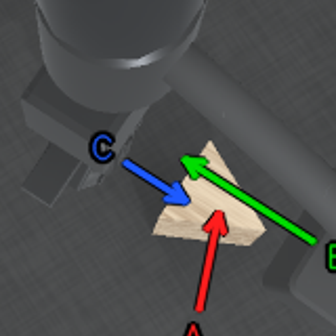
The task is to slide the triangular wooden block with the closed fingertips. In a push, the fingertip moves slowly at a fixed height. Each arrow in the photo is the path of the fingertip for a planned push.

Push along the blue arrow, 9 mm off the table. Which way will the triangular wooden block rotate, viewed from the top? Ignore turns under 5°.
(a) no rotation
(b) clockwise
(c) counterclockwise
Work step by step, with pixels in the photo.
The push goes from (126, 163) to (185, 200).
In the photo, it goes mostly right.
The center of mass is at (205, 205). Projected to the push's height, it's at (201, 210).
The push's line passes through the center of mass.
Pushing right, through the center of mass, slides it with almost no turn.
Answer: a
